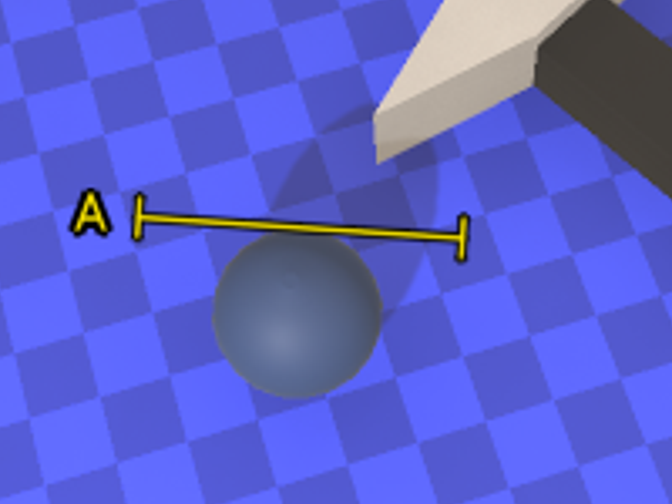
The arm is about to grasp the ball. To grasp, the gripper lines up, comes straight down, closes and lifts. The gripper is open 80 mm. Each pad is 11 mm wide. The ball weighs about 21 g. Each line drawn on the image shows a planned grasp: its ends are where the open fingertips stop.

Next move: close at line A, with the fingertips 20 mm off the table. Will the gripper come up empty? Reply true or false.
true
